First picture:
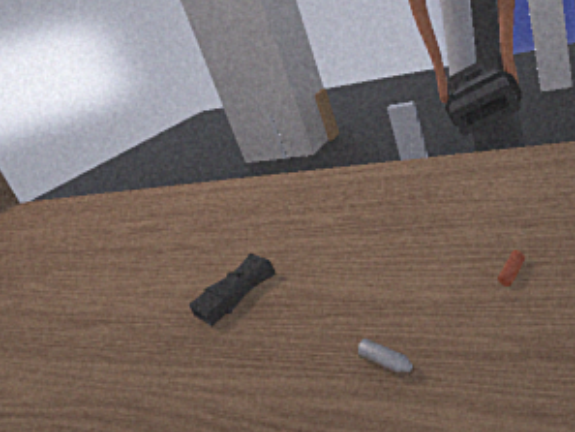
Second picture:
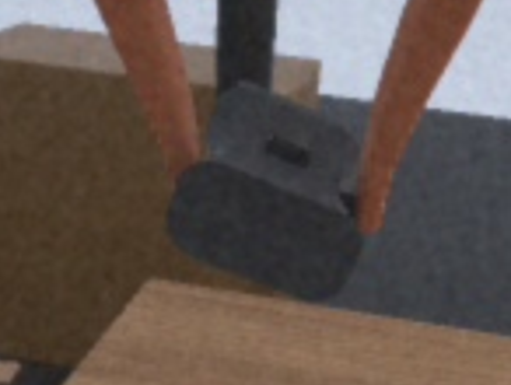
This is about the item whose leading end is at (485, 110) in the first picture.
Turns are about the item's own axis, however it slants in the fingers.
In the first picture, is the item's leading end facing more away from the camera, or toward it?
Toward
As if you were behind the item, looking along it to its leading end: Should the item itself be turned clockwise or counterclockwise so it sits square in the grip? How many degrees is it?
19 deg counterclockwise
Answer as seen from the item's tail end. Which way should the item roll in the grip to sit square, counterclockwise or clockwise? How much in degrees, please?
19 deg counterclockwise
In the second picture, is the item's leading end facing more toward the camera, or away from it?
Away
